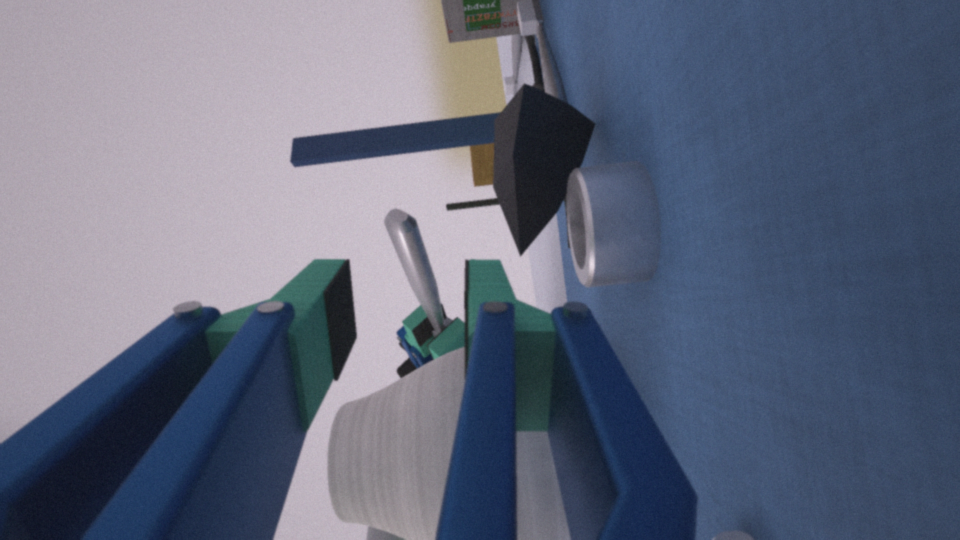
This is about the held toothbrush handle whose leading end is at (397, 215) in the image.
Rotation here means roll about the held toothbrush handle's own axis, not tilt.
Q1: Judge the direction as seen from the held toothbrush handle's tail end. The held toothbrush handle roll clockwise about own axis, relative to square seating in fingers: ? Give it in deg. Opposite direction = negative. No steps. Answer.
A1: 12

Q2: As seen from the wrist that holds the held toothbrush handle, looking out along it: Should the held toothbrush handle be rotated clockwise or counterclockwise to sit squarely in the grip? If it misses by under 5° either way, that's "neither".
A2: counterclockwise
